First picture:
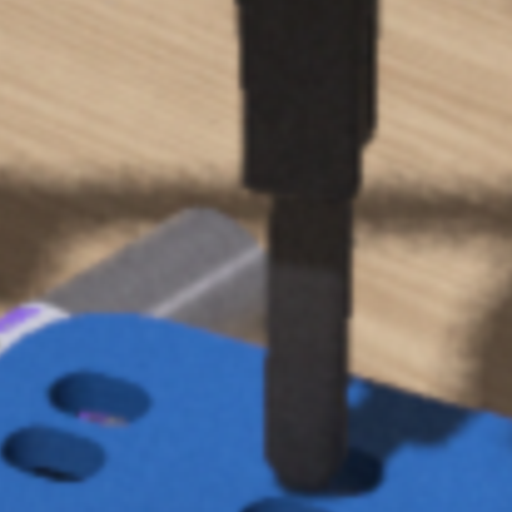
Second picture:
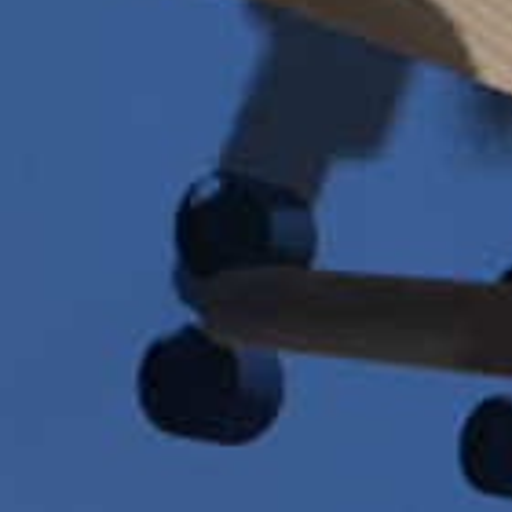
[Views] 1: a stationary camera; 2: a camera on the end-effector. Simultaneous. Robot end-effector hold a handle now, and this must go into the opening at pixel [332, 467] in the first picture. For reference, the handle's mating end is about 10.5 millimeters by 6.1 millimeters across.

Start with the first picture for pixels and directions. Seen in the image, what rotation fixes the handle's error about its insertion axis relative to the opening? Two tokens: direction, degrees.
clockwise 15
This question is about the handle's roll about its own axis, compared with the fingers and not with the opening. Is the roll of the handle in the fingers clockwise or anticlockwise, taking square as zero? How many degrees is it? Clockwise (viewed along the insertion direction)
0°
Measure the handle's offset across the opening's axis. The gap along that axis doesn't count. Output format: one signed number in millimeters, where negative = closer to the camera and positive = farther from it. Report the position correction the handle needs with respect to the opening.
5.0
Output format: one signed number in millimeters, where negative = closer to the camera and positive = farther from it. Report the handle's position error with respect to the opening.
-5.0
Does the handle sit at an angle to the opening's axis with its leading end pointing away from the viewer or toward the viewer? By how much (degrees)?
0°
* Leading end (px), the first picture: [304, 481]
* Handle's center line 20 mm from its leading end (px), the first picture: [307, 353]
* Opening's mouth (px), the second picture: [247, 234]
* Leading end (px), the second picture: [229, 303]
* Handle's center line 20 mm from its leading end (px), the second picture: [376, 317]
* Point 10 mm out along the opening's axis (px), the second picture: [317, 239]
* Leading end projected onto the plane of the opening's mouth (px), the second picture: [217, 301]
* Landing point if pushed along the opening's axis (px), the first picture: [303, 492]
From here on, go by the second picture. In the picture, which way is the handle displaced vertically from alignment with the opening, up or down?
Down
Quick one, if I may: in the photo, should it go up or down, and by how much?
Up, 5.7 mm
